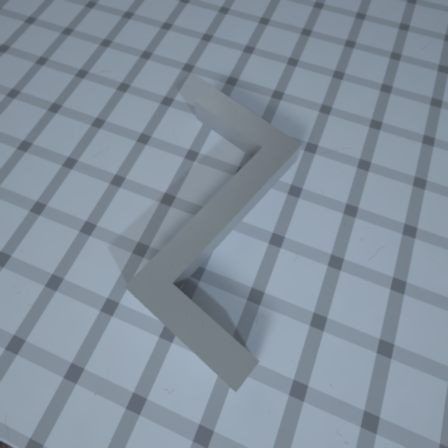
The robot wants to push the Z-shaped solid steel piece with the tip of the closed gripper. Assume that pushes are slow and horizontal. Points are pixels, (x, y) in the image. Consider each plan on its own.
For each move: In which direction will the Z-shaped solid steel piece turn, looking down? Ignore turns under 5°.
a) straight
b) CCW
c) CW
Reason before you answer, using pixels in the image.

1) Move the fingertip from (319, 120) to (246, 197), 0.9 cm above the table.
Center of mass: (221, 215)
Looking along the push, its line passes 0.4 cm left of the center of mass.
That leaves almost no lever to turn it.
Answer: a

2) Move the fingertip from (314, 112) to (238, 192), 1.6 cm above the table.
Center of mass: (221, 215)
Looking along the push, its line passes 0.1 cm right of the center of mass.
That leaves almost no lever to turn it.
Answer: a

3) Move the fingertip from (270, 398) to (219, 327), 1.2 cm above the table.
Center of mass: (221, 215)
Looking along the push, its line passes 4.7 cm left of the center of mass.
Pushing on the left turns it clockwise.
Answer: c
